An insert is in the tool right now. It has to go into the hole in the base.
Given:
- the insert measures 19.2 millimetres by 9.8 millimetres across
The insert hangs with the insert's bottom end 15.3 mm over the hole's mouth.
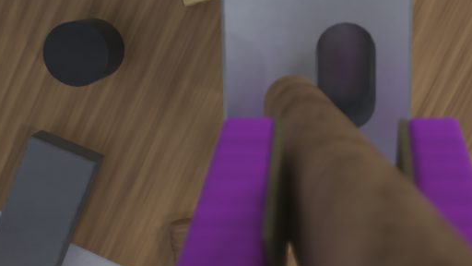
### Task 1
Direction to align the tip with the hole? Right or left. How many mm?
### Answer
right, 10 mm
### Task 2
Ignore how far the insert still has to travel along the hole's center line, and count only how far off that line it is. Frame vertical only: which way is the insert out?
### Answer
Toward the bottom
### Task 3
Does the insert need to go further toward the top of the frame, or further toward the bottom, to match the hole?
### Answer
Further toward the top
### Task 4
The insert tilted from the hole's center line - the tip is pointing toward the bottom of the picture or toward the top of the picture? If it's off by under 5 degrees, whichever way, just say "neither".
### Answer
neither
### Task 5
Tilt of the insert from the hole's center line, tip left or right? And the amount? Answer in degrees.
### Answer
left, 10 degrees
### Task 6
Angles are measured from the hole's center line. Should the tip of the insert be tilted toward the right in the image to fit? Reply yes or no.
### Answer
yes
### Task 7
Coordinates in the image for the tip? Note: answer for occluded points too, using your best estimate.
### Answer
(292, 129)
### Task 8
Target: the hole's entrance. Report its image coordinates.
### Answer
(345, 77)
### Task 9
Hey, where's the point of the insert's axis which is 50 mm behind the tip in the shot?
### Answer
(350, 233)
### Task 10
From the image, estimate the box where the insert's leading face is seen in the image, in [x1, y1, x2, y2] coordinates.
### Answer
[270, 81, 313, 176]
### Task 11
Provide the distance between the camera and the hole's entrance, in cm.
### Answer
13.6 cm
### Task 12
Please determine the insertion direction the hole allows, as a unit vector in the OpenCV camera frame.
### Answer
[-0.01, -0.16, 0.99]
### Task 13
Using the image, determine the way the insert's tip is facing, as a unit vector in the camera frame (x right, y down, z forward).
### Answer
[-0.19, -0.17, 0.97]
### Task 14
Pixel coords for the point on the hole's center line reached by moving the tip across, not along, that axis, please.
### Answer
(347, 90)
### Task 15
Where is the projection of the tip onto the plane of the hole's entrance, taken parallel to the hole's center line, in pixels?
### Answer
(296, 112)
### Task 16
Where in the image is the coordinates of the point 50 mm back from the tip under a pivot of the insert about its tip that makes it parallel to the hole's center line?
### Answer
(264, 233)
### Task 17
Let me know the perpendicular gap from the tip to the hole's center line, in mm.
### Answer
12 mm
